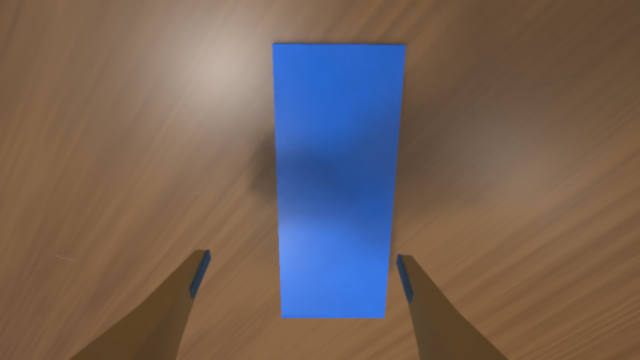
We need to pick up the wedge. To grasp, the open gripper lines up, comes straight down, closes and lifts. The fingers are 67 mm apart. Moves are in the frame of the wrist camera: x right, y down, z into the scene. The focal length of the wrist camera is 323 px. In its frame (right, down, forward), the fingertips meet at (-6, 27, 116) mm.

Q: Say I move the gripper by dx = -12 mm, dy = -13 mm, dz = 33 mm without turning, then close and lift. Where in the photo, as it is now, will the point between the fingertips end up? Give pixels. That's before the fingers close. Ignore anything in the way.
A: (281, 211)

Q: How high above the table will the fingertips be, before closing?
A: 3 mm

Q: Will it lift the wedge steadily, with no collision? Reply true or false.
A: false
